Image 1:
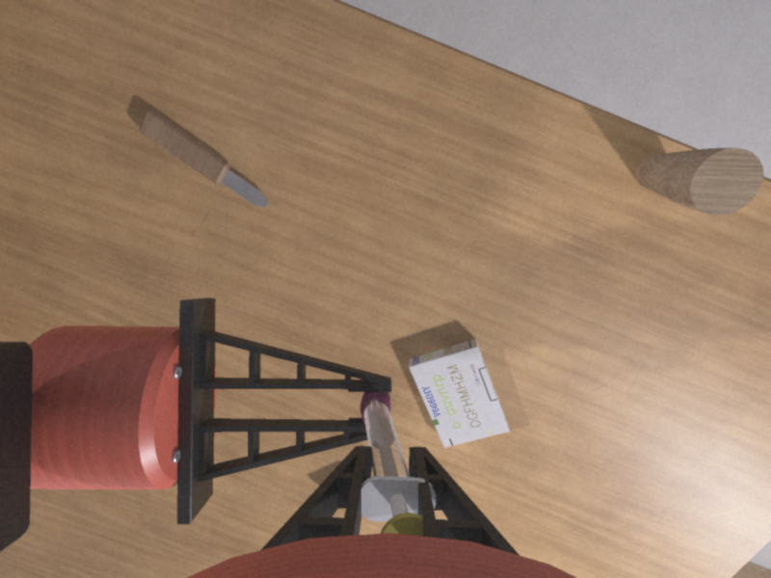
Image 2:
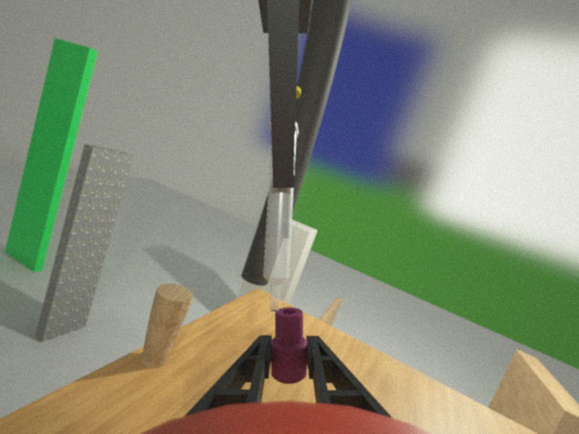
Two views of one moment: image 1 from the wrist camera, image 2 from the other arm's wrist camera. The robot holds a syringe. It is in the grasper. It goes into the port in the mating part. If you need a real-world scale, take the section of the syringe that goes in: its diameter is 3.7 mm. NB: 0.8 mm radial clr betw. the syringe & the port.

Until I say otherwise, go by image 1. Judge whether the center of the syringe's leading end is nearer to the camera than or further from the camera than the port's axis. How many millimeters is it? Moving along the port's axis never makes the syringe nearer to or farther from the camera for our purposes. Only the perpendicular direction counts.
Nearer, 5.5 mm

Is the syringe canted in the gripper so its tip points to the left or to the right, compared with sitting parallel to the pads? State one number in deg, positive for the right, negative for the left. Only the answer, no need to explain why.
-7

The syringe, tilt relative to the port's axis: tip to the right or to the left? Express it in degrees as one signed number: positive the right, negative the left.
-7

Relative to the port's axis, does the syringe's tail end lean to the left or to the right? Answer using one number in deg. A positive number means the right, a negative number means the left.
7

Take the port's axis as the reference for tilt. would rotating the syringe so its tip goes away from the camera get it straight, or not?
yes
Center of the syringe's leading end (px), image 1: (374, 403)
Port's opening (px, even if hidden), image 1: (374, 416)
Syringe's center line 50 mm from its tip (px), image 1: (388, 462)
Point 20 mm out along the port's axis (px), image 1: (371, 434)
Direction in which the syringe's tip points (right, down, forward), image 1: [-0.11, -0.05, 0.99]
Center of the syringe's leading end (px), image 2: (274, 310)
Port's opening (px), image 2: (289, 311)
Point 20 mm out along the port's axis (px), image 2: (289, 257)
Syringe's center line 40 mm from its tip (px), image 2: (280, 203)
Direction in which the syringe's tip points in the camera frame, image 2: [-0.05, 1.00, -0.08]
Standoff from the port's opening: 0.3 mm
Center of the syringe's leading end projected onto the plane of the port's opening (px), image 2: (274, 311)
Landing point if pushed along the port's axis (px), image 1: (374, 402)

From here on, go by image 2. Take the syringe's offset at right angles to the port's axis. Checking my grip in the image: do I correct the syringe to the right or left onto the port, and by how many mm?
Right, 5.5 mm

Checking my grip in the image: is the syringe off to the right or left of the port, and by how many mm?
Left, 5.5 mm
